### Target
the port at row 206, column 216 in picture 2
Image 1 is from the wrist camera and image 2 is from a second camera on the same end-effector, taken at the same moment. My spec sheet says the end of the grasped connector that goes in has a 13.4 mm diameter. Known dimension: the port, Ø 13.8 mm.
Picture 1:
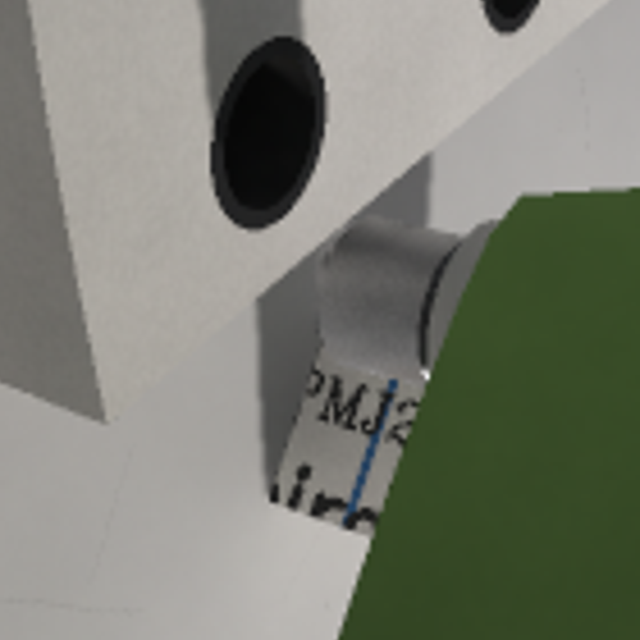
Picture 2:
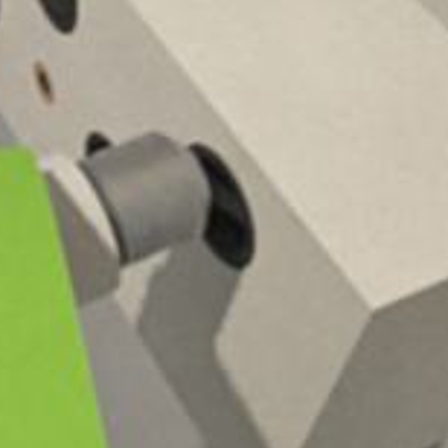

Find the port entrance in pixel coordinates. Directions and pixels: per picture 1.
[271, 134]
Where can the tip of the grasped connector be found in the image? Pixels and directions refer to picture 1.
[343, 287]
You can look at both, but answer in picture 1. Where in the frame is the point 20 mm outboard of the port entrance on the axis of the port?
[469, 181]
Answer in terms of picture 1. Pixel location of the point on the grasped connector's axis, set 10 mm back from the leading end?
[440, 310]
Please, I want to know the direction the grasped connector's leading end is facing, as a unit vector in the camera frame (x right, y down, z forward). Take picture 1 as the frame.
[-0.90, -0.14, 0.41]
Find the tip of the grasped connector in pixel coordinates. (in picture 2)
[187, 177]
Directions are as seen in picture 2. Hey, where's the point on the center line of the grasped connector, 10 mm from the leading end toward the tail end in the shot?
[113, 209]
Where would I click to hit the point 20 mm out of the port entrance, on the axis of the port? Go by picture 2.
[78, 259]
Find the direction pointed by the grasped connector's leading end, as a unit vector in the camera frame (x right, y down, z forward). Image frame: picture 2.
[0.91, -0.35, 0.23]
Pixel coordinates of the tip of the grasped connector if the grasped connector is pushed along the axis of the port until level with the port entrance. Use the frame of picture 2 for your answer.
[243, 156]
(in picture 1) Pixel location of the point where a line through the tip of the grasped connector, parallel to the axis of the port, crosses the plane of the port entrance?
[272, 267]
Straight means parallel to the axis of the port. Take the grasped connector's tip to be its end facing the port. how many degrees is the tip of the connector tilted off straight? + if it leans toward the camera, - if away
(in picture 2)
+2°
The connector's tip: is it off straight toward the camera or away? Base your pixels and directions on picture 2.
Toward, by 2°.
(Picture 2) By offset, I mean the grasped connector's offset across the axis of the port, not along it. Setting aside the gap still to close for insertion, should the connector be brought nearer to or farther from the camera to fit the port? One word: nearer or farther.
farther
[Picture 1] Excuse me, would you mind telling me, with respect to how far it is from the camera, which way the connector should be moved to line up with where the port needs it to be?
Nearer the camera
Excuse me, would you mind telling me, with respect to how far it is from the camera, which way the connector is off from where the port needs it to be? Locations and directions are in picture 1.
Too far from the camera
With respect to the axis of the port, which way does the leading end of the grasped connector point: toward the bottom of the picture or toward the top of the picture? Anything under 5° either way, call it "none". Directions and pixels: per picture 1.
none
